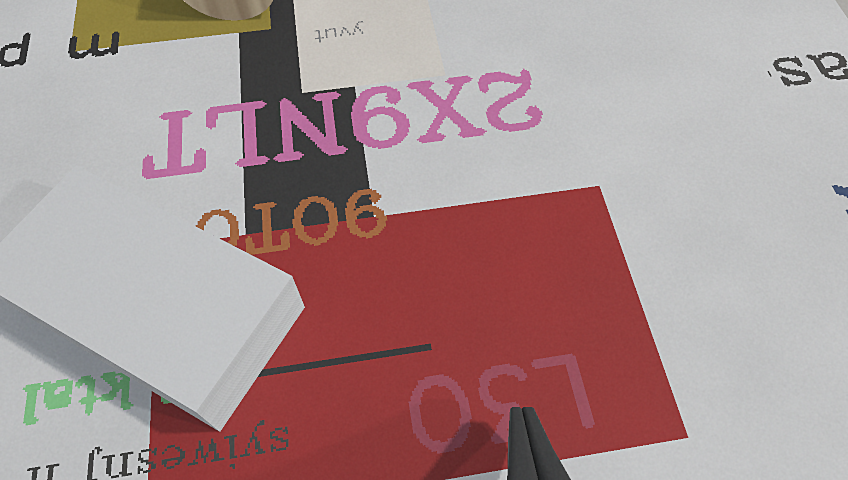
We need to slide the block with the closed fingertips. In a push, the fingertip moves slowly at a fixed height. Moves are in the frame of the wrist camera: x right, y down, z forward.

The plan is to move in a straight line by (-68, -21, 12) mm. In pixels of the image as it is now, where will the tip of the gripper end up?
(198, 311)

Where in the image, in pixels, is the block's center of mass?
(144, 292)

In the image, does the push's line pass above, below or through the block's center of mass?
Through it

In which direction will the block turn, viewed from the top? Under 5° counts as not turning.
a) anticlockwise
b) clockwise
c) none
c
